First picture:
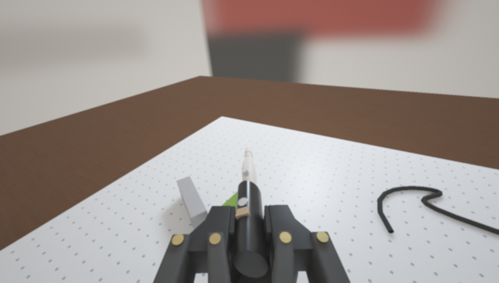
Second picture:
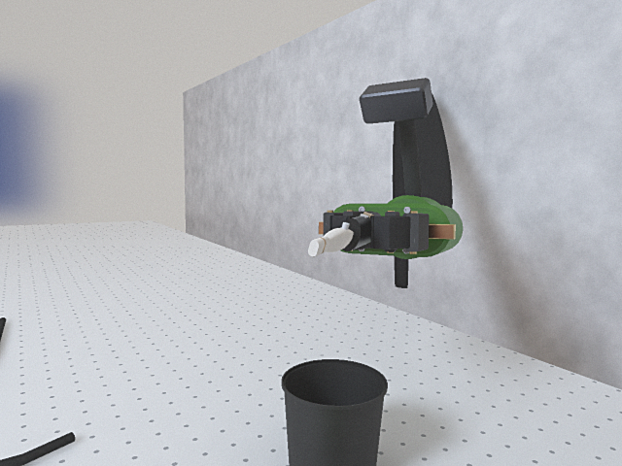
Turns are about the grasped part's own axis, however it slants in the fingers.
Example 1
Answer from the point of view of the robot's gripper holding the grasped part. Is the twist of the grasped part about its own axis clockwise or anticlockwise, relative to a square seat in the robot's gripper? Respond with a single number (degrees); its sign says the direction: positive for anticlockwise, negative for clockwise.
19

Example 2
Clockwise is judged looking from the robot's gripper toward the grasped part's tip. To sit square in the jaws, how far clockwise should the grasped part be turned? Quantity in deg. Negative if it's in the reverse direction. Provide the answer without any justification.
19
